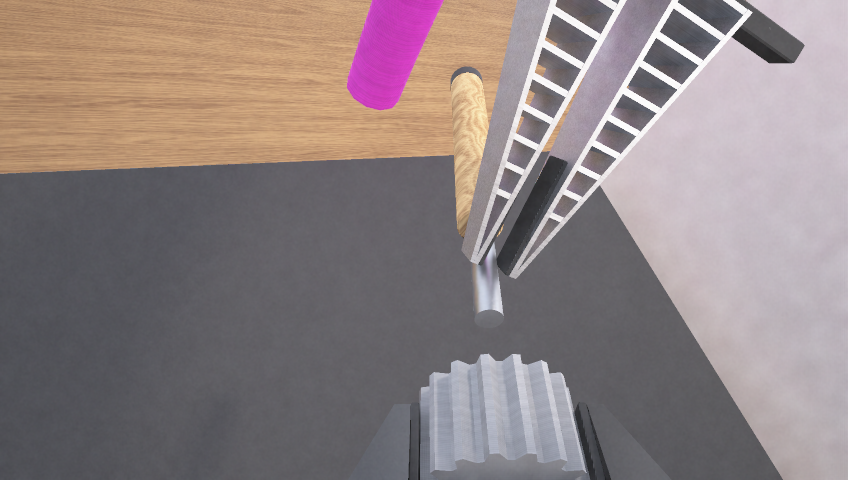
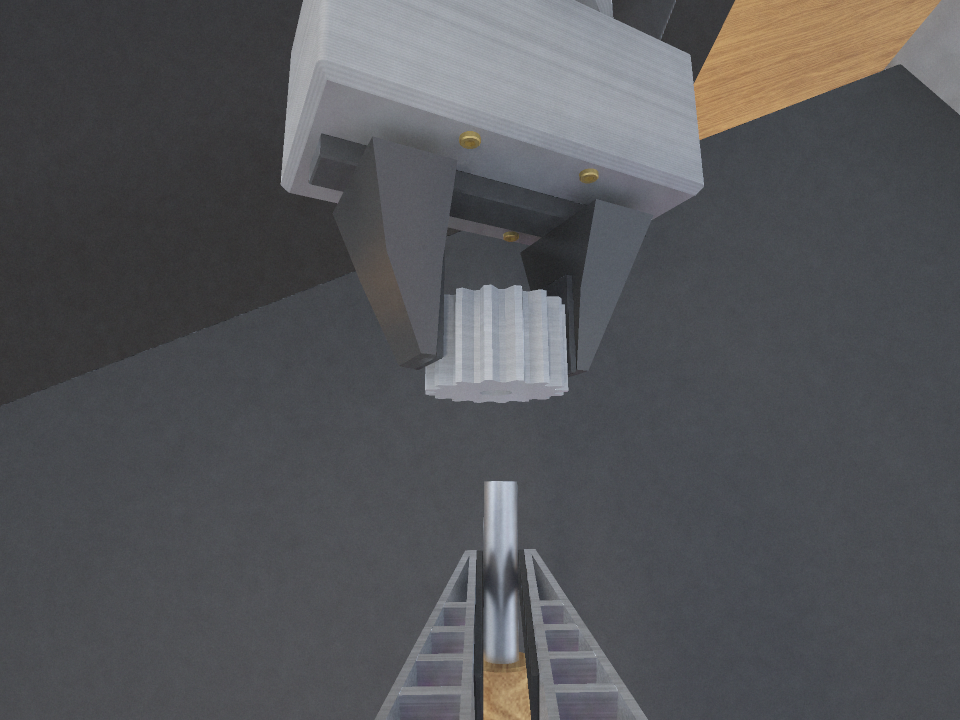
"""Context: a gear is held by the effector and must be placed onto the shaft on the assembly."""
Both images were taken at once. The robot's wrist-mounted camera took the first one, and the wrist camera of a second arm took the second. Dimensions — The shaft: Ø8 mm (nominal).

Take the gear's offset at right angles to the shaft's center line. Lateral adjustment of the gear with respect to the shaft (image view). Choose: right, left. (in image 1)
Right
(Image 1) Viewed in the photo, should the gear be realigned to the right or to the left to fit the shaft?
Right
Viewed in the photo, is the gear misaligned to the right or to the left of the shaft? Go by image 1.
Left
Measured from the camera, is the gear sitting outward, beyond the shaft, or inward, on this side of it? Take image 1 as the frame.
Outward
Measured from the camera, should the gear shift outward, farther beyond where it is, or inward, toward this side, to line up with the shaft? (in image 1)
Inward
